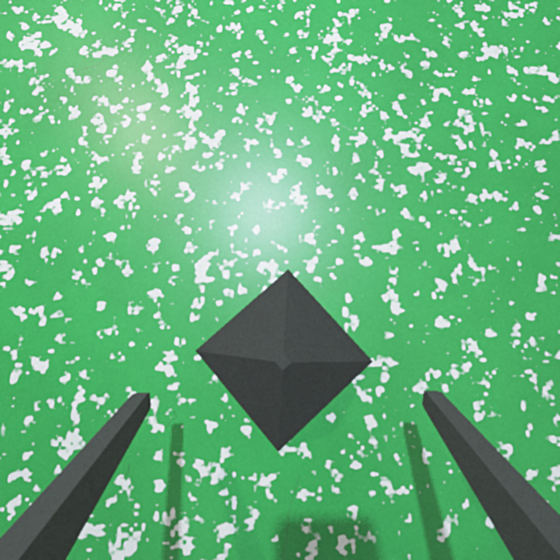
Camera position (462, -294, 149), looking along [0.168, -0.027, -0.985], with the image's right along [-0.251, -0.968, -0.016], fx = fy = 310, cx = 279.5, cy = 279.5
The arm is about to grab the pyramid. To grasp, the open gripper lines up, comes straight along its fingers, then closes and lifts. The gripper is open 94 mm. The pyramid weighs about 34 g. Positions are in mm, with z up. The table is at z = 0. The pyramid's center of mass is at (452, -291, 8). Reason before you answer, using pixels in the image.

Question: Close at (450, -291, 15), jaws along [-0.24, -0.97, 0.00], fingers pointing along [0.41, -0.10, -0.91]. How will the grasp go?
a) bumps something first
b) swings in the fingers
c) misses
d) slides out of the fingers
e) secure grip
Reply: Open fingertips: (173, 364) and (398, 362)
Their height above the table: 15 mm
Way in: clear.
The fingers overlap it by 13 mm from their tips.
They meet a corner or a slope.
That's too steep for friction to hold.
Answer: d
